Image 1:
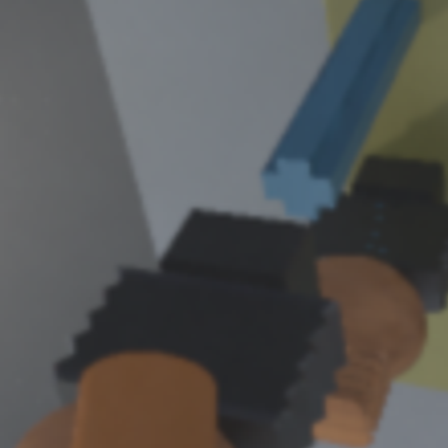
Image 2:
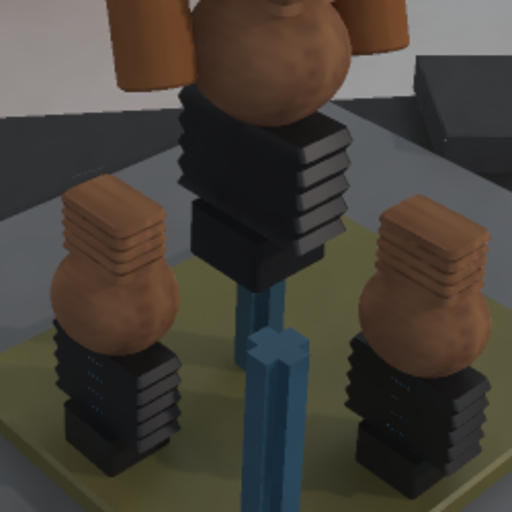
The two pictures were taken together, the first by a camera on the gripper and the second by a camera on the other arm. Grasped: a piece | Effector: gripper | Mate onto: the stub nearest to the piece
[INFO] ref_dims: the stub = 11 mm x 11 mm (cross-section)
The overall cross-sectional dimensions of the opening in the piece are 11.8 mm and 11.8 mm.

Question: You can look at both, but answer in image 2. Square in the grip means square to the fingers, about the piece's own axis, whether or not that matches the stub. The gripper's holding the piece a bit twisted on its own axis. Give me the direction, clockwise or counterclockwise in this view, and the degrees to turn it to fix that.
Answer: Clockwise, 20.0°
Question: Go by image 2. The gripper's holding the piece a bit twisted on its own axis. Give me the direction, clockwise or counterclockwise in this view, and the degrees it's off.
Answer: Counterclockwise, 20.0°
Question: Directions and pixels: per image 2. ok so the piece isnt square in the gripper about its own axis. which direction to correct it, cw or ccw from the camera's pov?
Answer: cw
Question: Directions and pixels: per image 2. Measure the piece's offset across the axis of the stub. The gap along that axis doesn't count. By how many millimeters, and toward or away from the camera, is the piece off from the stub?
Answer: 1.5 mm toward the camera.
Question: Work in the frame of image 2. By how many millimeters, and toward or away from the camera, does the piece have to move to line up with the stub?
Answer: 1.5 mm away from the camera.
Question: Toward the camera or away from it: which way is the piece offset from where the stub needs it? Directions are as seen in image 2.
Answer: Toward
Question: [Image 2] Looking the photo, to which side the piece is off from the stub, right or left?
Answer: Left
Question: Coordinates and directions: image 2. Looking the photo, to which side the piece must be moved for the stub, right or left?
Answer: Right
